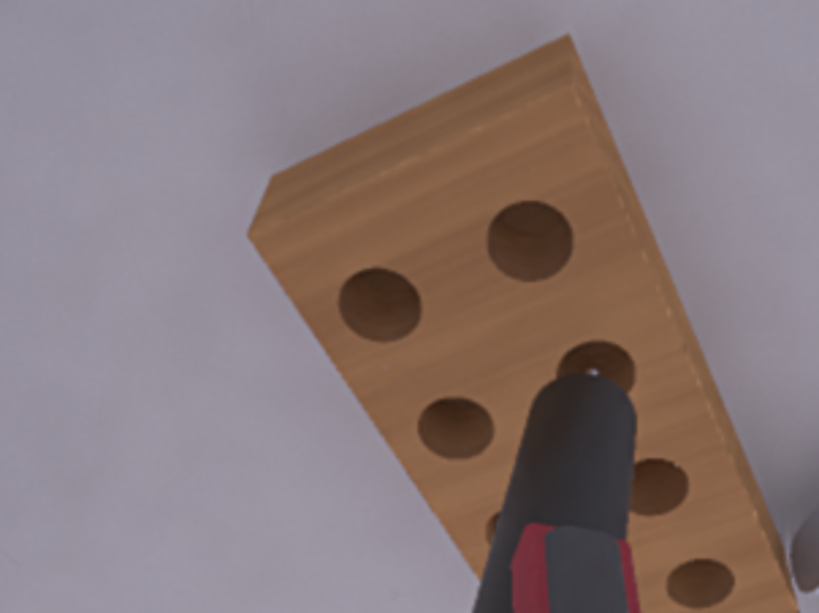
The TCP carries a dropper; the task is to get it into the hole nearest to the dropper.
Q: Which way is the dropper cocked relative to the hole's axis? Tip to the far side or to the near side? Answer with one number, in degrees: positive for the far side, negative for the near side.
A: +10
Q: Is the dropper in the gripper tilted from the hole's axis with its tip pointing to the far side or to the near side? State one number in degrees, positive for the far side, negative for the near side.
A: +10
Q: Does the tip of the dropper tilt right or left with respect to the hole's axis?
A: right
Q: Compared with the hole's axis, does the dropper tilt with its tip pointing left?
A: no
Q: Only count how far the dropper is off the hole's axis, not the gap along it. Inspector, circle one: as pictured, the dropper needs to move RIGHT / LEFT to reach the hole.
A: Right
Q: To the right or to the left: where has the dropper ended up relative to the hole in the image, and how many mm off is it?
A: To the left, 0.7 mm
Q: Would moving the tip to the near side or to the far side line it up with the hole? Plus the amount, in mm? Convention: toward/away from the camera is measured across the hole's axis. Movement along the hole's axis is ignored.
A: 1.3 mm to the far side
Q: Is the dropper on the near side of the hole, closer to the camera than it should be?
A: Yes
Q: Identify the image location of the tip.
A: (591, 375)
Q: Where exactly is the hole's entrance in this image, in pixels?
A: (596, 375)
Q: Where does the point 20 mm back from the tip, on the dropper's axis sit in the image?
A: (580, 432)
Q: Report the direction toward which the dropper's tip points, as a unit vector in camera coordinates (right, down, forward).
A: [0.12, -0.53, 0.84]
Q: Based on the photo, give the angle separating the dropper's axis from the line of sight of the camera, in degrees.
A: 23
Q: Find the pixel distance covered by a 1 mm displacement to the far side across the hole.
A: 5.4
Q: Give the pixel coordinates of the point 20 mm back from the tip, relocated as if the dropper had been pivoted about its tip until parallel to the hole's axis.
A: (596, 453)
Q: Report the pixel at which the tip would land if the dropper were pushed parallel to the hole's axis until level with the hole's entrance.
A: (591, 368)
